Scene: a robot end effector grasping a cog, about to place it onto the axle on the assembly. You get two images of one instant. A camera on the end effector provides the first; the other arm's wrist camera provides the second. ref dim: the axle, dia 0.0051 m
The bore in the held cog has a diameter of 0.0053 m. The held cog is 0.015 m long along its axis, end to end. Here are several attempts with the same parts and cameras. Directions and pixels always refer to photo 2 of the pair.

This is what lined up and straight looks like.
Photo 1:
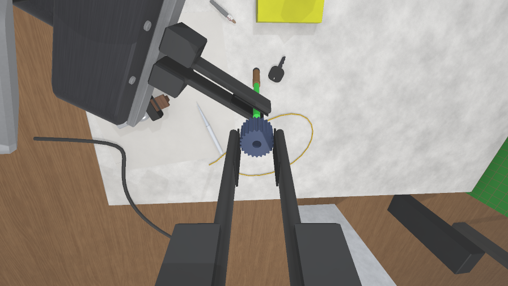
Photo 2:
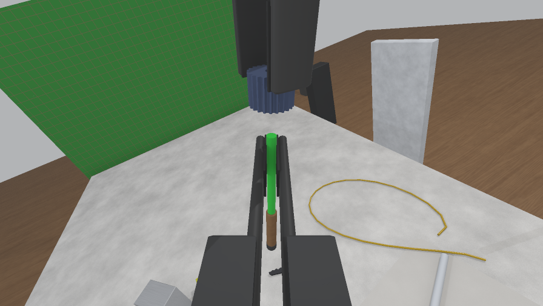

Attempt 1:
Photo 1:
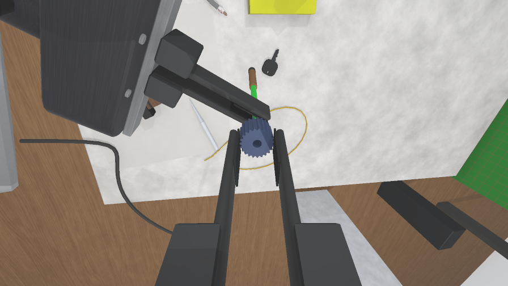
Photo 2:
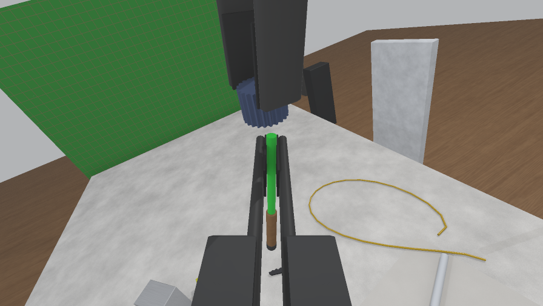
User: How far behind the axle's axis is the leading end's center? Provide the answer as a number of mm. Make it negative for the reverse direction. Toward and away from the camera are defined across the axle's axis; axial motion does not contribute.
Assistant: -3.1
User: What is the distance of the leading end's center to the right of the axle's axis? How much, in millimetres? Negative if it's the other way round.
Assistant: -2.5
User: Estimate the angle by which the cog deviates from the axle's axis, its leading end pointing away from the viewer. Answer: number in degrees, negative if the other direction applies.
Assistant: 3.4
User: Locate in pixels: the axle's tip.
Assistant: [271, 135]
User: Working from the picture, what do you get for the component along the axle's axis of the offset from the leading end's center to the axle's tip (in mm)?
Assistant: 12.4

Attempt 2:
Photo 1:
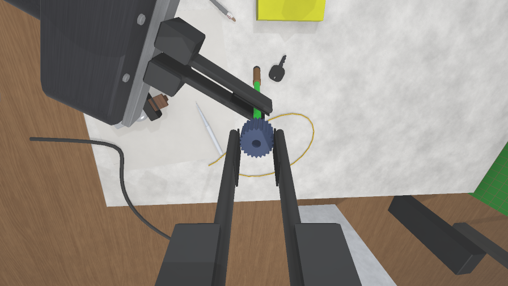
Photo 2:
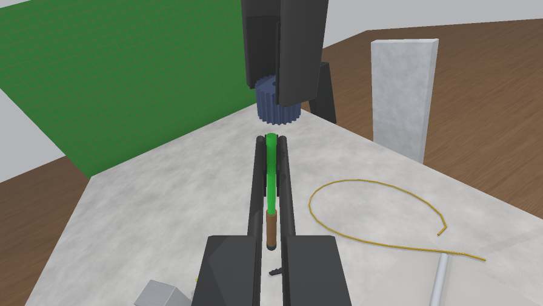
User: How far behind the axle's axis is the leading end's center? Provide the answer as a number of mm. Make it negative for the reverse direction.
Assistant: 2.6
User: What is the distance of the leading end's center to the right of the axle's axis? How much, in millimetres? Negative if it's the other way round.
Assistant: 3.6
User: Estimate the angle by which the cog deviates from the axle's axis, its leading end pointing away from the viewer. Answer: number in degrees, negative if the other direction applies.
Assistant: 5.9
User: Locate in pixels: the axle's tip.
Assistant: [271, 135]
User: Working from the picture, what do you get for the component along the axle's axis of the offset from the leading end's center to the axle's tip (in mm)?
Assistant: 10.8

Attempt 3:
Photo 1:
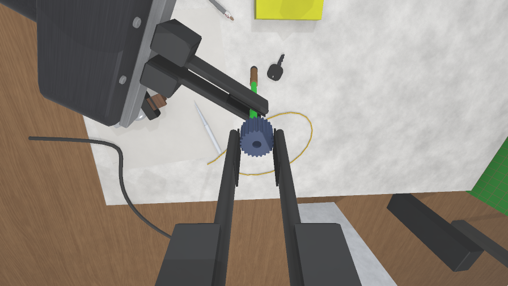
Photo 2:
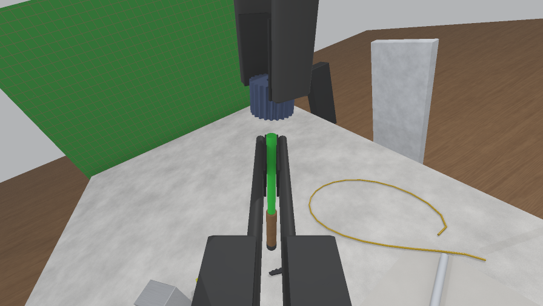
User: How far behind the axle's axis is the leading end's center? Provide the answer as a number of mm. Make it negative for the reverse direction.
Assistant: 2.8
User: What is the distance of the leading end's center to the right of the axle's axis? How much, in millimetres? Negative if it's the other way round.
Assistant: 0.3
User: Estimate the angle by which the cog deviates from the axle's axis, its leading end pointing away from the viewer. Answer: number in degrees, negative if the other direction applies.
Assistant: -0.9
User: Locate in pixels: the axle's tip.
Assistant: [271, 135]
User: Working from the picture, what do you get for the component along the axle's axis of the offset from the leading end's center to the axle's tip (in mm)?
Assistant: 11.7
